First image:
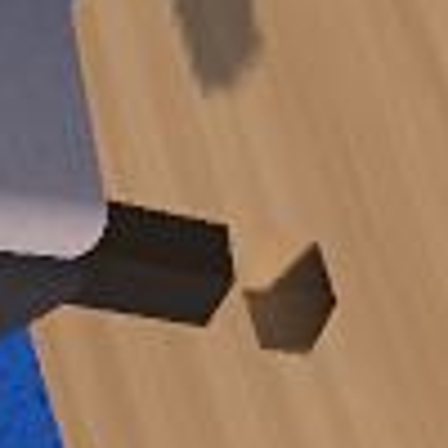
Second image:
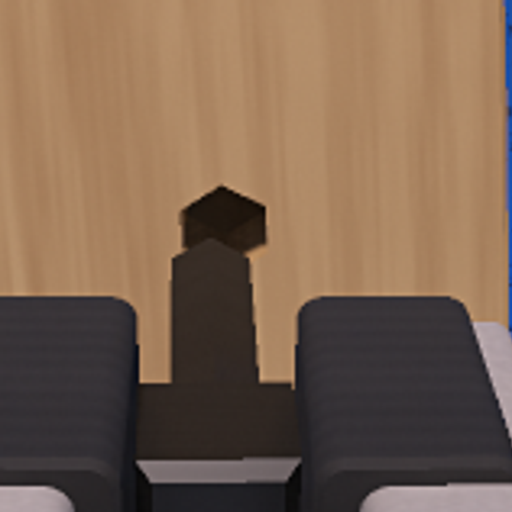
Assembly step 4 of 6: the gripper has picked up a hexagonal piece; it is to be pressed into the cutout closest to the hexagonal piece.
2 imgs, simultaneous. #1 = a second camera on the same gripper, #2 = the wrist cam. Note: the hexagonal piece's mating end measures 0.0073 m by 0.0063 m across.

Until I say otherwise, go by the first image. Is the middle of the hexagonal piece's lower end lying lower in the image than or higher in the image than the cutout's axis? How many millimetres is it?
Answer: Higher, 1 mm

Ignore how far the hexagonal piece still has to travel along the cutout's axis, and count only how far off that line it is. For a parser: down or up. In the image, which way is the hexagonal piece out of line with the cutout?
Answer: up

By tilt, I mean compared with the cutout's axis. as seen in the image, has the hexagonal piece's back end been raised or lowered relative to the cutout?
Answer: it's been raised.

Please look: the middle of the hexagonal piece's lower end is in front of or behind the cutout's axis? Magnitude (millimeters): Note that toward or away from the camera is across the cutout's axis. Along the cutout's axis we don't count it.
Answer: In front, 1 mm

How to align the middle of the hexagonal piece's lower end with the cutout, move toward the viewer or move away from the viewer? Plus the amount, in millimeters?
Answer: Away, 1 mm

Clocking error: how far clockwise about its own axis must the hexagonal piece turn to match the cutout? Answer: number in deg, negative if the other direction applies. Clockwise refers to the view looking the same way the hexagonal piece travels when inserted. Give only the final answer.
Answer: -3

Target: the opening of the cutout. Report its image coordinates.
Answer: [288, 295]

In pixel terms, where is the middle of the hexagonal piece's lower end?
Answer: [197, 271]

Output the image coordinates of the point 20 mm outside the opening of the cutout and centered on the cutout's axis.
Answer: [63, 295]

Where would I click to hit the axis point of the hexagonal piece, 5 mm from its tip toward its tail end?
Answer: [137, 260]

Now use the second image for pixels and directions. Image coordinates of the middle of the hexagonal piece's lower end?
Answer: [210, 278]

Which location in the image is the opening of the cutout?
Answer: [223, 232]

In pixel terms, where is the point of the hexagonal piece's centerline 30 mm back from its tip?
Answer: [216, 483]

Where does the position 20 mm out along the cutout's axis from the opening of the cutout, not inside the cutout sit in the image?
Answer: [223, 309]

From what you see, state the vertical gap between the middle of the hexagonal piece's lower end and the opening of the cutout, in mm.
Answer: 9 mm

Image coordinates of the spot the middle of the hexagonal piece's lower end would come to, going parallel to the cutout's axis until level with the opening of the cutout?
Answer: [211, 244]

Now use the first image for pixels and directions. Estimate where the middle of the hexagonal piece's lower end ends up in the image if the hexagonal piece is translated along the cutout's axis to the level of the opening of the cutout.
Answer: [295, 273]

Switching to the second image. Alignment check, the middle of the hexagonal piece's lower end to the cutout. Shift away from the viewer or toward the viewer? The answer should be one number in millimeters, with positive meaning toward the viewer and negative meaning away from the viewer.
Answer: 1

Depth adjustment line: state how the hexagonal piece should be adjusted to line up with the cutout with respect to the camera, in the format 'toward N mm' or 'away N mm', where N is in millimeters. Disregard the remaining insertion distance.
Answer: toward 1 mm

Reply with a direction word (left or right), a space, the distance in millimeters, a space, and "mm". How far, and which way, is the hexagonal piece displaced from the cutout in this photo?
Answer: left 1 mm

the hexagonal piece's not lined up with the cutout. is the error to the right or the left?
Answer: to the left
